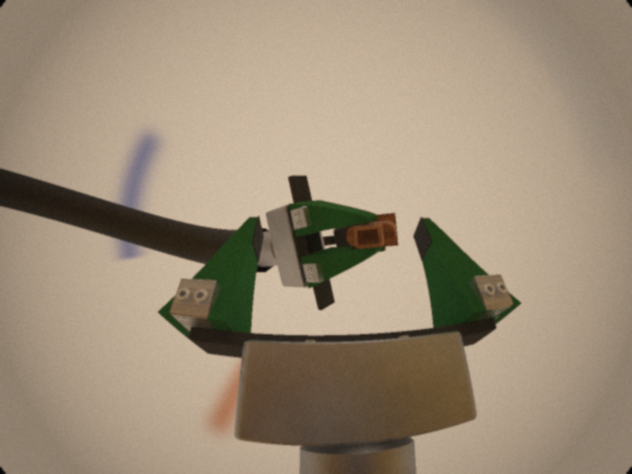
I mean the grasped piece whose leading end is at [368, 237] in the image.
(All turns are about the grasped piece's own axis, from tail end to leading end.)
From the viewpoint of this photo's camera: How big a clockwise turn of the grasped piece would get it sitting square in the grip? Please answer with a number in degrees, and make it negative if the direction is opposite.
-6

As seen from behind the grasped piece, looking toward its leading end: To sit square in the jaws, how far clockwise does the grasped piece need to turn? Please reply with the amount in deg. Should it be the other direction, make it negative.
6

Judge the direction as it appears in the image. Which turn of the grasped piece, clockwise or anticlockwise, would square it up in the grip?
Anticlockwise

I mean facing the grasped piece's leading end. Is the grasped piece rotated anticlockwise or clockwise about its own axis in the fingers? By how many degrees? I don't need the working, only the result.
Clockwise, 6 degrees
